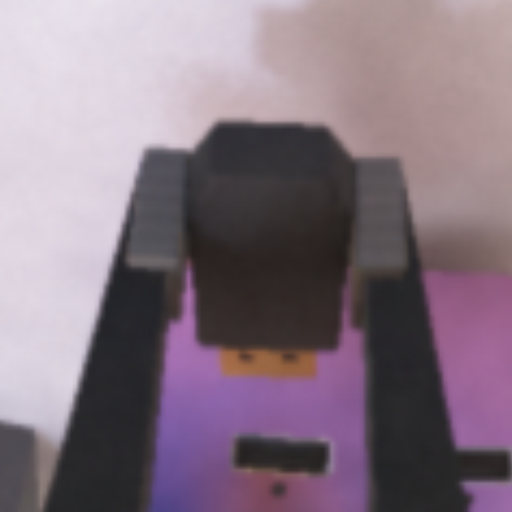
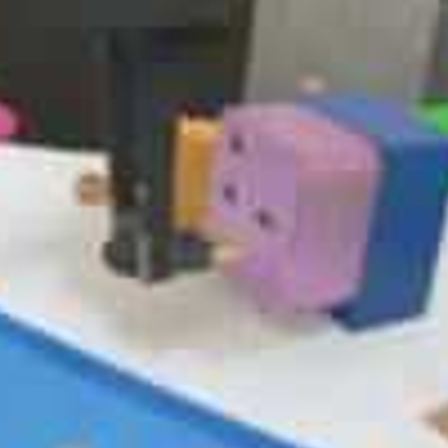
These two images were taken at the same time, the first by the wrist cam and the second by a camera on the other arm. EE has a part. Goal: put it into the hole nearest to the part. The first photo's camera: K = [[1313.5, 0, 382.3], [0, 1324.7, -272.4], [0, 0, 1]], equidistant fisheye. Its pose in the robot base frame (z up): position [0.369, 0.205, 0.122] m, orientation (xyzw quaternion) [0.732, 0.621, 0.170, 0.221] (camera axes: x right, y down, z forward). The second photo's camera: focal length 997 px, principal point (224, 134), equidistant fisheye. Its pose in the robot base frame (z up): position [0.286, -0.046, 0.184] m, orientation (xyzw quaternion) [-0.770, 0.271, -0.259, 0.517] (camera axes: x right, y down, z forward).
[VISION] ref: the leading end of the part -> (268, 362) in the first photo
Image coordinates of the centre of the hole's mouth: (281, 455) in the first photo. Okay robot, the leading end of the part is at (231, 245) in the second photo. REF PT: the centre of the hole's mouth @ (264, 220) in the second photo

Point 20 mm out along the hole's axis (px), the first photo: (282, 384)
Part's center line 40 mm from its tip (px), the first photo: (270, 184)
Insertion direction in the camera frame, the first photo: [-0.07, 0.84, 0.54]
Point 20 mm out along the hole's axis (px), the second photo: (214, 227)
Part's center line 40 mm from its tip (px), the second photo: (126, 256)
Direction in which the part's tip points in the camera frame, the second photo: [0.86, -0.03, 0.51]
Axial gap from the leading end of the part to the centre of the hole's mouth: 13.5 mm
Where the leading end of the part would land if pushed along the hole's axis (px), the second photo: (265, 240)
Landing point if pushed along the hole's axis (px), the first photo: (268, 411)
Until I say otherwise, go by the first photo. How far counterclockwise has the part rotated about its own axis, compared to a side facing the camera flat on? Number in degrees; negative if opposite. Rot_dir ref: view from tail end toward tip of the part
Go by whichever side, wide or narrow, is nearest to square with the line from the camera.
-1
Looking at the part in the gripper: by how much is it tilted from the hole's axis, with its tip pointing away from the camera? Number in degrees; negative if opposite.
2
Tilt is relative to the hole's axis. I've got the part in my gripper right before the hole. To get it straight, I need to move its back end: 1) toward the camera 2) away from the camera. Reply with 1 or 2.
2
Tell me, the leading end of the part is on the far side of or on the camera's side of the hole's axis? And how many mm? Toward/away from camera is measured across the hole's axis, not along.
Far side, 6.7 mm
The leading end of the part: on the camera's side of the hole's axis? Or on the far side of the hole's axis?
Far side
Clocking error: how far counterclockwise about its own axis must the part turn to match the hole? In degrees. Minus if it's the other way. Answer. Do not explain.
-3
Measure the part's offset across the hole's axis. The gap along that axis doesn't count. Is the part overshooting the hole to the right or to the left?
left
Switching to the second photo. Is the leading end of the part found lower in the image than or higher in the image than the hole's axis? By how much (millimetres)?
Lower, 6.8 mm
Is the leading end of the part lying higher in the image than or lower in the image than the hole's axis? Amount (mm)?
Lower, 6.8 mm
